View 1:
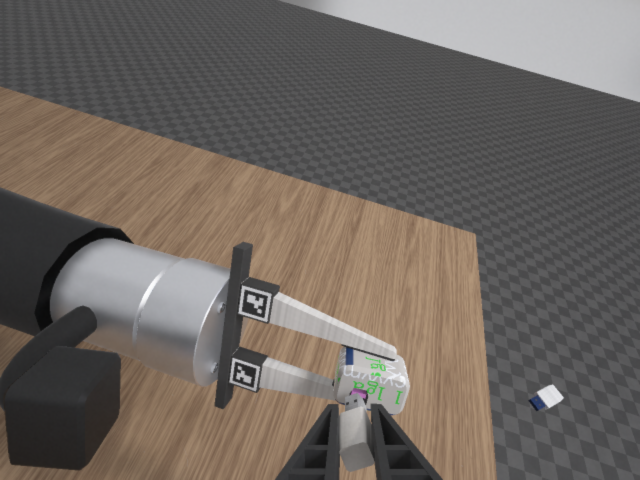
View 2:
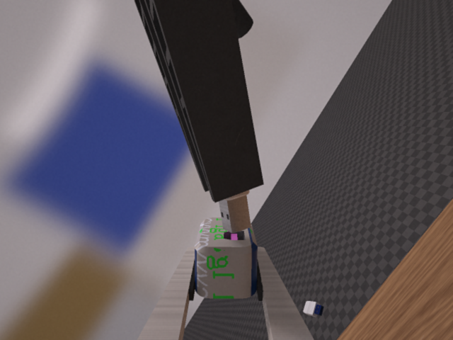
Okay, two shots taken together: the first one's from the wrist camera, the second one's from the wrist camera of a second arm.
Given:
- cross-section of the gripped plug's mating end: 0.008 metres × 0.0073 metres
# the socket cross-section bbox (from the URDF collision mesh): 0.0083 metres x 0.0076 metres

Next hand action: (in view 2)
Tilt the gripped plug's rear end 9° to the right, pivoting on its leading end. Twist it 33° clockwise, as seen from its rear end. Shift the gripped plug 0.6 mm to the left and 1.8 mm away from the viewer. Then push it straight in.
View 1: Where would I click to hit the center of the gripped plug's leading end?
(354, 402)
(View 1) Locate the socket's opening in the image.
(358, 396)
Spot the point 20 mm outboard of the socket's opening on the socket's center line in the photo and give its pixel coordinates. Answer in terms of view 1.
(359, 432)
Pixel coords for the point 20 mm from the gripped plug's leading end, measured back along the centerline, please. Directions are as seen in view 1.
(355, 433)
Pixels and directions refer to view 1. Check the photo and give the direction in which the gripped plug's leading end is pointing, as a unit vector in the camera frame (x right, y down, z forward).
[0.07, -0.12, 0.99]
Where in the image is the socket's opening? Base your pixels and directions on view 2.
(234, 235)
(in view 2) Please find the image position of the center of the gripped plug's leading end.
(236, 227)
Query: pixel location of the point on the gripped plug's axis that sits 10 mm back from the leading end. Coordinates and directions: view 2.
(231, 200)
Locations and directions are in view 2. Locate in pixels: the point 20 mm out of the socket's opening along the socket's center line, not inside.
(234, 180)
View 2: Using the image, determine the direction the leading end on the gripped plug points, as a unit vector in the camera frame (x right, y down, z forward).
[0.15, 0.98, 0.15]
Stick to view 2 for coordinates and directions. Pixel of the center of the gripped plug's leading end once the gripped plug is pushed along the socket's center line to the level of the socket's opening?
(235, 237)
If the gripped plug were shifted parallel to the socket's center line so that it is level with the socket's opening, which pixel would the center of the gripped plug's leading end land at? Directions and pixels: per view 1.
(354, 396)
